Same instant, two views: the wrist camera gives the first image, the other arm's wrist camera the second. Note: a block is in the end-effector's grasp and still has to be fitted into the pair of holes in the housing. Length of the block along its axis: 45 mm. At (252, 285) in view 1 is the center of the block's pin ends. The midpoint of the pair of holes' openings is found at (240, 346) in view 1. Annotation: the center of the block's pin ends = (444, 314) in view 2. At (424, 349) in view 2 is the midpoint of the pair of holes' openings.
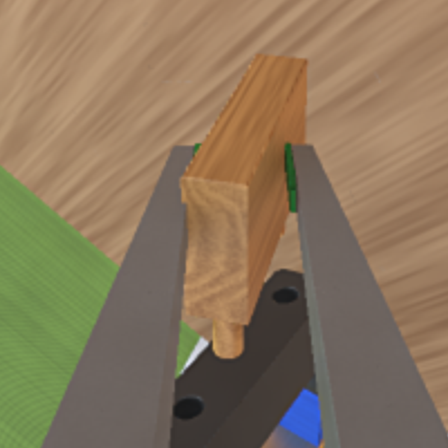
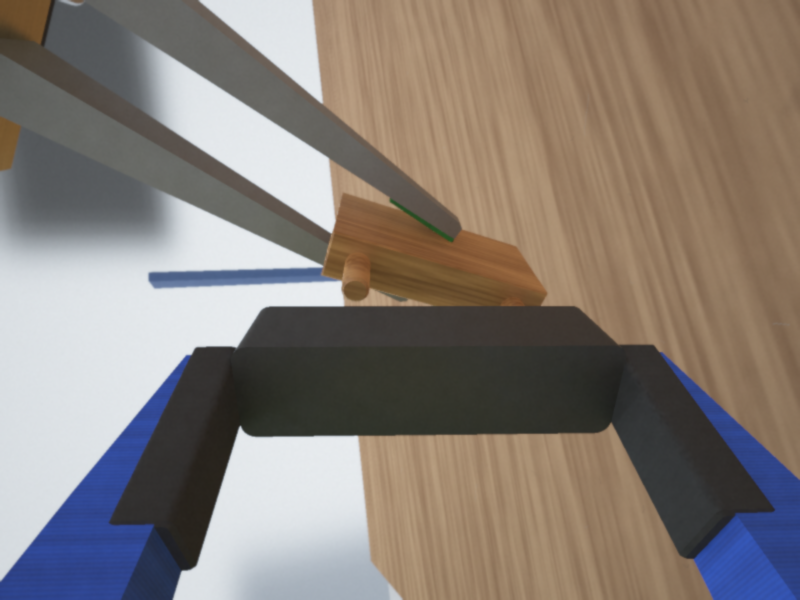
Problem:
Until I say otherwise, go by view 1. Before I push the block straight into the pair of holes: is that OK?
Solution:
Not yet. Swing the block's tail end 7° left and 5° farther from the camera, pivoting on its leading end. Roll it 17° clockwise, as seen from its tail end. Move the block 4.7 mm left and 3.4 mm closer to the camera. Then guide it straight in.
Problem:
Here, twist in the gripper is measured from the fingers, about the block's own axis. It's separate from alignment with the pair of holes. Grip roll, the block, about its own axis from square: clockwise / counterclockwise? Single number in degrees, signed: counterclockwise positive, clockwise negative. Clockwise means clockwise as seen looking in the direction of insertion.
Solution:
-15
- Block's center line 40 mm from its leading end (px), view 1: (252, 128)
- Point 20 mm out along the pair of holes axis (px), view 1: (229, 270)
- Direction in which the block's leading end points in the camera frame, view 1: [0.00, 0.92, 0.39]
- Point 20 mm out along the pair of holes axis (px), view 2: (416, 309)
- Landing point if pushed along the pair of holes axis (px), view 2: (453, 342)
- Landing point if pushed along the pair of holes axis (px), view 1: (259, 333)
